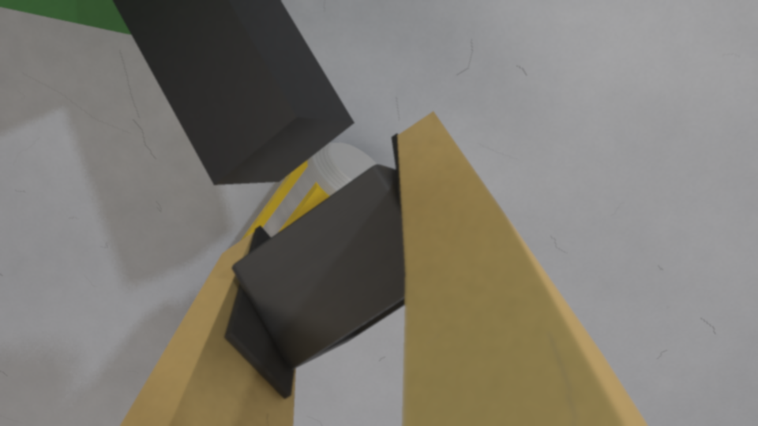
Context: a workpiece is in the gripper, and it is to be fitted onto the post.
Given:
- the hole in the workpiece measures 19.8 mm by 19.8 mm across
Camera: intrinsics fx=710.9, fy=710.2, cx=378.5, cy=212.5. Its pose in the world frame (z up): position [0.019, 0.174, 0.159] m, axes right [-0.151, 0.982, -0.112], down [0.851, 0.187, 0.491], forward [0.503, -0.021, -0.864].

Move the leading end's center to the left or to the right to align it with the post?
left
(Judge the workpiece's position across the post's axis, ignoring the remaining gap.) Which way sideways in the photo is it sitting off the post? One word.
right
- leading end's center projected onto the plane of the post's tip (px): [294, 153]
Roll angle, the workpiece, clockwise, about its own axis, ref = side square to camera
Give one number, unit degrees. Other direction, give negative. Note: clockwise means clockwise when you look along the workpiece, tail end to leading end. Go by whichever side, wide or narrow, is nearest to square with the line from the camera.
-16
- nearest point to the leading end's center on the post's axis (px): [324, 218]
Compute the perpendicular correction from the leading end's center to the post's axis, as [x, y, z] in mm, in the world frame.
[-0.8, -0.9, 1.9]
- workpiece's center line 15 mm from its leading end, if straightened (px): [380, 301]
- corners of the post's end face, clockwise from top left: [213, 185], [296, 116], [354, 122], [279, 182]
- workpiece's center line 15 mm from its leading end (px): [383, 299]
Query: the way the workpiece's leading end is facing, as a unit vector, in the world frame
[-0.55, -0.68, -0.49]
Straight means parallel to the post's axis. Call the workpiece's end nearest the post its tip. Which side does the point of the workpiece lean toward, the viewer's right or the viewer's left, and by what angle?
The viewer's left, 2°
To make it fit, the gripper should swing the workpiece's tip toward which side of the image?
Right
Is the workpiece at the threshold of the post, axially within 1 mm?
no
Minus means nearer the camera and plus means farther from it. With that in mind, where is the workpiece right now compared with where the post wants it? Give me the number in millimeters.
+2 mm
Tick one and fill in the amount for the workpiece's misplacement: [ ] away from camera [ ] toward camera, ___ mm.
Away from camera, 2 mm
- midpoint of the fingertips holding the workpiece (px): [346, 209]
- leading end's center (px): [332, 217]
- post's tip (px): [287, 152]
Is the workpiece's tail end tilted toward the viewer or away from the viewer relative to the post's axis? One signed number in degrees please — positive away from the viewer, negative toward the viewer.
1
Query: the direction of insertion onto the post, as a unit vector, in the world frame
[-0.56, -0.65, -0.51]
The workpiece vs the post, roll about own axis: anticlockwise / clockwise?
clockwise
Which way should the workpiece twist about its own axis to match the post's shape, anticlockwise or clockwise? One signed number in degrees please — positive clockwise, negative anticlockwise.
-11
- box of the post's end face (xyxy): [213, 116, 354, 185]
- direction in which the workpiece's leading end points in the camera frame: [-0.53, -0.83, 0.16]
